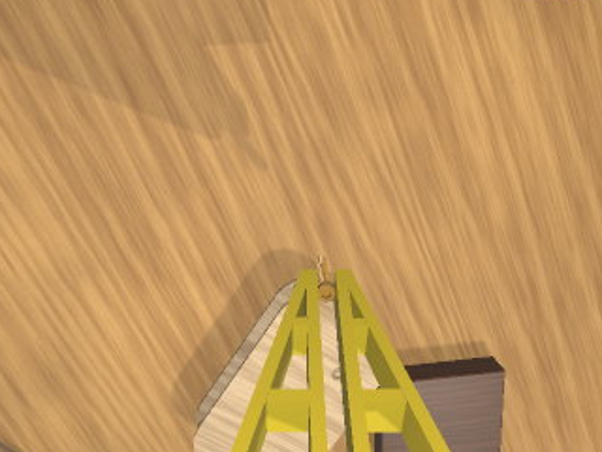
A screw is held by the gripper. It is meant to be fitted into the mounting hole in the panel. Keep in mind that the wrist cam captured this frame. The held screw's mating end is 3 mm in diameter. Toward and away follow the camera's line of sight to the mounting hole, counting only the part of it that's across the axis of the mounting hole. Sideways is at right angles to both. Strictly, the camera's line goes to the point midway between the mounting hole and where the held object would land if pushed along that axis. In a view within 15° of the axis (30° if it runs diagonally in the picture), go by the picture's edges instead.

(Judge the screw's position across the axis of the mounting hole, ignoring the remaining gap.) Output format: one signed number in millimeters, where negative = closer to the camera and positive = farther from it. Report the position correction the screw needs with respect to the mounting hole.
45
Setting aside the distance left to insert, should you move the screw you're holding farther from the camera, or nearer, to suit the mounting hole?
Farther
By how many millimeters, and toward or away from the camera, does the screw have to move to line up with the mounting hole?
45 mm away from the camera.
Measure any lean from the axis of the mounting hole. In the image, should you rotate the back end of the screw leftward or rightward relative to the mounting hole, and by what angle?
Rightward, 6°
